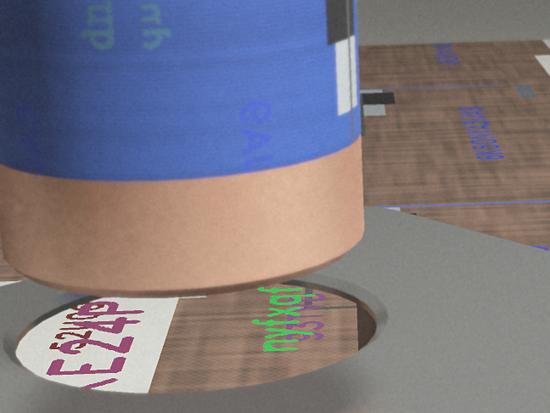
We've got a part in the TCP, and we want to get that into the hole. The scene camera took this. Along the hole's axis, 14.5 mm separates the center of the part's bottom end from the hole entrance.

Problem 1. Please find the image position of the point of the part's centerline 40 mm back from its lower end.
[170, 25]
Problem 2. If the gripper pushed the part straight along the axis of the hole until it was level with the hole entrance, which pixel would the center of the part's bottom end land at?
[192, 321]
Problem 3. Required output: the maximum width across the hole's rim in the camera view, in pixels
363 px
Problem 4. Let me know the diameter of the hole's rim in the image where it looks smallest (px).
116 px
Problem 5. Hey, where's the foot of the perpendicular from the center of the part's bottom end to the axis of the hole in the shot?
[192, 247]
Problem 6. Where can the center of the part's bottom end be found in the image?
[186, 246]
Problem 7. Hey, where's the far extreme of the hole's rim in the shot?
[194, 270]
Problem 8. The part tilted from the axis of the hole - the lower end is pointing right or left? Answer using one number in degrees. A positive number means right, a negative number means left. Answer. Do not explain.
0
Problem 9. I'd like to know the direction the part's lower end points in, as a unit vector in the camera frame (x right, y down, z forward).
[0.03, 0.95, 0.31]
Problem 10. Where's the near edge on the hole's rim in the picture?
[203, 386]
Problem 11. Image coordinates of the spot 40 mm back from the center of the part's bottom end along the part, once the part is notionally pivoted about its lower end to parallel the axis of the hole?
[170, 25]
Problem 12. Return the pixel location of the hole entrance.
[198, 322]
